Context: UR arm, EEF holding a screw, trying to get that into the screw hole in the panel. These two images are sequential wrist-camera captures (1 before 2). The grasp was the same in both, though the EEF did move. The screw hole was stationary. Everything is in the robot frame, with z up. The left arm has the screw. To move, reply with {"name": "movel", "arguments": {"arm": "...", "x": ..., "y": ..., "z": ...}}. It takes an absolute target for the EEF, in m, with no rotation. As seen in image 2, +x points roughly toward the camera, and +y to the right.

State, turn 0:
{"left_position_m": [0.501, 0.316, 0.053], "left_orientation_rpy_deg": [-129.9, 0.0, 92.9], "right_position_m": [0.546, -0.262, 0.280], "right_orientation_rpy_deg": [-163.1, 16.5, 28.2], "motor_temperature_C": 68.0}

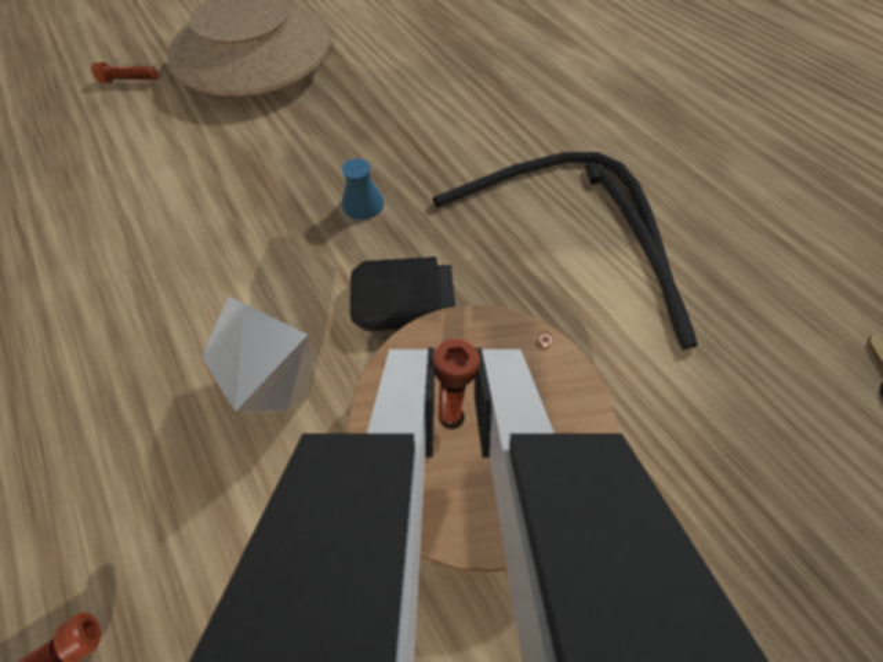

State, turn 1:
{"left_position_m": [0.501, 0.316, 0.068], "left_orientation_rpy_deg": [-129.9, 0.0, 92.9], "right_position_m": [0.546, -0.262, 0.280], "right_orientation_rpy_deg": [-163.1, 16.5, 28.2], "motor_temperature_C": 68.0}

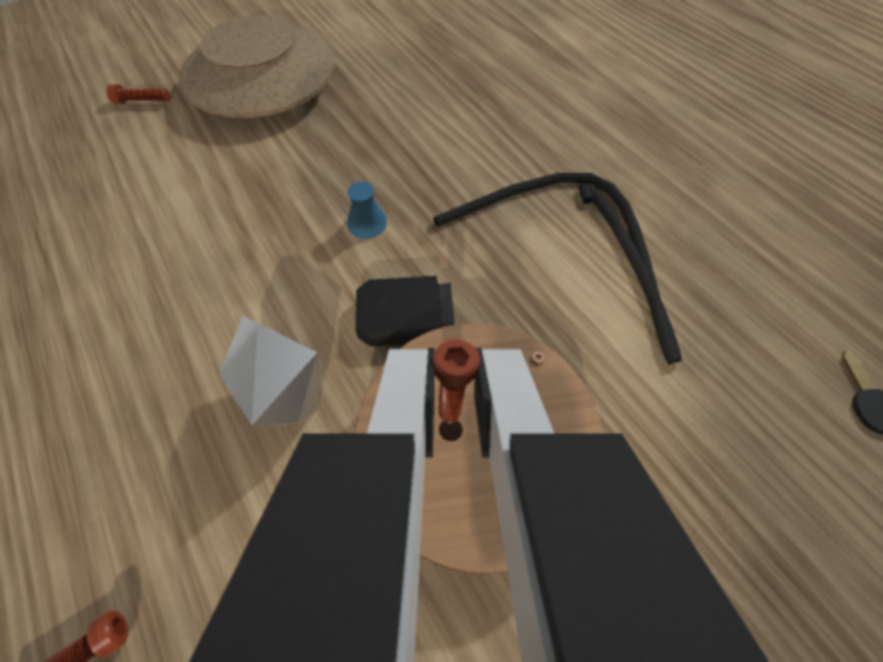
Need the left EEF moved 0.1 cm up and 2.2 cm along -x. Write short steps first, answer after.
Now at [0.501, 0.316, 0.068]
Move by [-0.022, 0.000, 0.001]
x: 0.501 - 0.022 = 0.479
y: 0.316 + 0.000 = 0.316
z: 0.068 + 0.001 = 0.069
So: {"name": "movel", "arguments": {"arm": "left", "x": 0.479, "y": 0.316, "z": 0.069}}
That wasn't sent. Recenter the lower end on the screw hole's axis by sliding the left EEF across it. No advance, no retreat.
{"name": "movel", "arguments": {"arm": "left", "x": 0.500, "y": 0.317, "z": 0.068}}
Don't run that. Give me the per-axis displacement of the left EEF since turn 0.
[0.000, 0.000, 0.015]
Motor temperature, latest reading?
68.0 C
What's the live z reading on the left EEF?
0.068 m
